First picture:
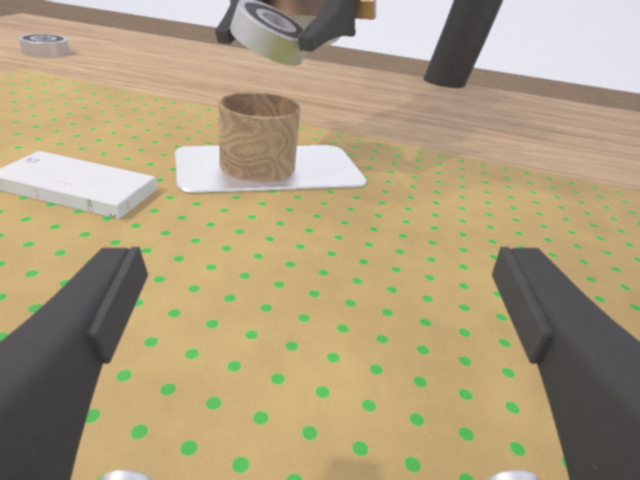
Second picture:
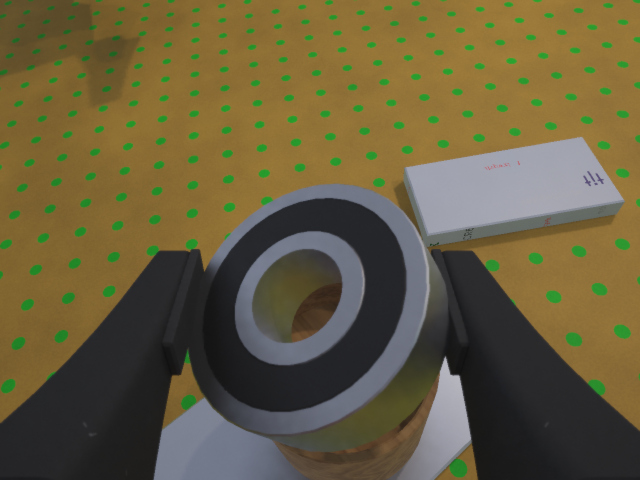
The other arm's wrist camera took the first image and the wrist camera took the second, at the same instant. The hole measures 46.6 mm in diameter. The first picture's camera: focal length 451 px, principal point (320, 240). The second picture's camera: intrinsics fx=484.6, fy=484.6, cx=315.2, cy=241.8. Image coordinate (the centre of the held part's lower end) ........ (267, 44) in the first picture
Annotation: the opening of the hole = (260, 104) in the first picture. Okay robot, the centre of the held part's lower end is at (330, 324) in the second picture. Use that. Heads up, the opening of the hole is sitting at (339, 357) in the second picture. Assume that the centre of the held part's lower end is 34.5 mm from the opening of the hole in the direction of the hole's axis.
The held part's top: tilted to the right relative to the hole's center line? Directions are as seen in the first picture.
yes

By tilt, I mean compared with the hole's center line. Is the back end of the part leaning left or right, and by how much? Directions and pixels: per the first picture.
Right, 19°

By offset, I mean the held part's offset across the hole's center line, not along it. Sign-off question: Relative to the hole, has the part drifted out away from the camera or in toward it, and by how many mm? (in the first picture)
Out away from the camera, 5.9 mm

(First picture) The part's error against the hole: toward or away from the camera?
Away

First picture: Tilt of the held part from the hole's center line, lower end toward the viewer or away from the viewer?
away

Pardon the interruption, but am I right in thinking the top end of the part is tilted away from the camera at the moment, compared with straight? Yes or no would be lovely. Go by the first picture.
No

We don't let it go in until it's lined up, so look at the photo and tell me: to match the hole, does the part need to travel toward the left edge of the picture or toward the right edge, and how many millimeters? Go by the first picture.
Toward the left edge, 2.9 mm

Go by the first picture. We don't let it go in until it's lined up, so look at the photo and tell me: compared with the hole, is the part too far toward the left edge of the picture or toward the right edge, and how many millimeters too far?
Toward the right edge, 2.9 mm
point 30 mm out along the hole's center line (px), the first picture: (262, 53)
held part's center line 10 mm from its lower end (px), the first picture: (273, 28)
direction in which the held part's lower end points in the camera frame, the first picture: [-0.44, 0.69, 0.58]
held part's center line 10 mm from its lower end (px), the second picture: (307, 304)
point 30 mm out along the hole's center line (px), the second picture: (331, 304)
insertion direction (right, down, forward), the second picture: [0.10, 0.56, 0.82]
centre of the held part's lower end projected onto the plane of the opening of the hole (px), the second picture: (340, 382)
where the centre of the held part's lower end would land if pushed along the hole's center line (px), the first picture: (264, 101)
